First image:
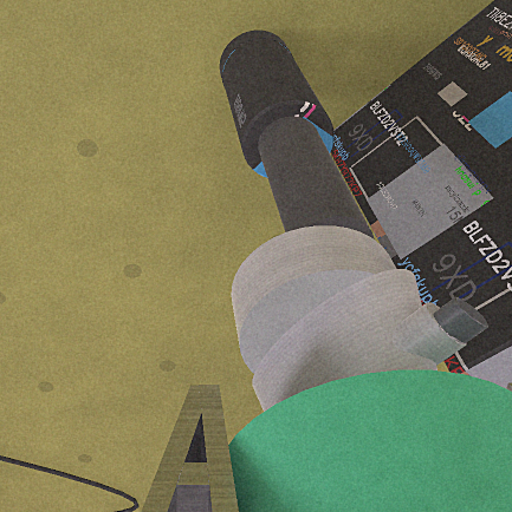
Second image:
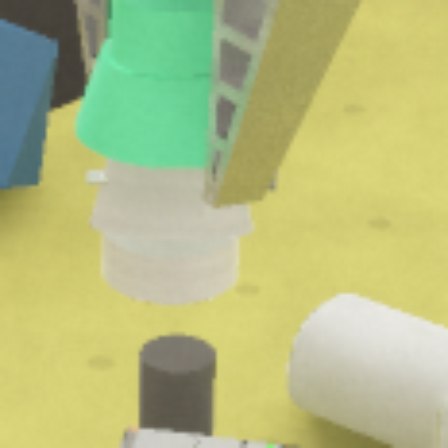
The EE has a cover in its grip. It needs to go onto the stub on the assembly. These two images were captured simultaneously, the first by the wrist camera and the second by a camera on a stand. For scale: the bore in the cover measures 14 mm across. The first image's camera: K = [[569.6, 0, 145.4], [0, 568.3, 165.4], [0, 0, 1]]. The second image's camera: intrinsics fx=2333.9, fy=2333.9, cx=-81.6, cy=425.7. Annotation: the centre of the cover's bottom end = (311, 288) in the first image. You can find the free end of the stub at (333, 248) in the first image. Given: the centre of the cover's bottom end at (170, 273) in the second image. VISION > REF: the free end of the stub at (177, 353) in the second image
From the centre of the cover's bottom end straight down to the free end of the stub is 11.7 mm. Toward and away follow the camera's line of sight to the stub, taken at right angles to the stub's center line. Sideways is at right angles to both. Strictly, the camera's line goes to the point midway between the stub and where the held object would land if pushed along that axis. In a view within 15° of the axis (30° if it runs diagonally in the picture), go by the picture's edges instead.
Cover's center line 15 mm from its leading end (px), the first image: (341, 376)
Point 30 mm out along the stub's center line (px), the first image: (403, 412)
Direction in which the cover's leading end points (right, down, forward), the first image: [0.01, -0.52, 0.86]
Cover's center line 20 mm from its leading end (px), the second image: (172, 166)
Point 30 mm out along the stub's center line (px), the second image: (182, 194)
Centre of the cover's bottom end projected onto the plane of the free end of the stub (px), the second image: (168, 333)
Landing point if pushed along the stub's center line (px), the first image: (294, 237)

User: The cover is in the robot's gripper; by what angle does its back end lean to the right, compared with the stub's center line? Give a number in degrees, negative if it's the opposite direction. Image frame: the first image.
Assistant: 0

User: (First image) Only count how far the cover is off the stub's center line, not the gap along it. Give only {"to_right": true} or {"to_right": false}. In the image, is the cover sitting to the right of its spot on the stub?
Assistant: {"to_right": false}

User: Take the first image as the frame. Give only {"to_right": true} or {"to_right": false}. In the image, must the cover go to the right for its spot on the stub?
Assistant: {"to_right": true}

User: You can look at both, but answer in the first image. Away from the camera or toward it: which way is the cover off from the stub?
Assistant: toward

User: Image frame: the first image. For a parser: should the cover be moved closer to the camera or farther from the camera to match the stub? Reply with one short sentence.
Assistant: It should be moved farther from the camera.
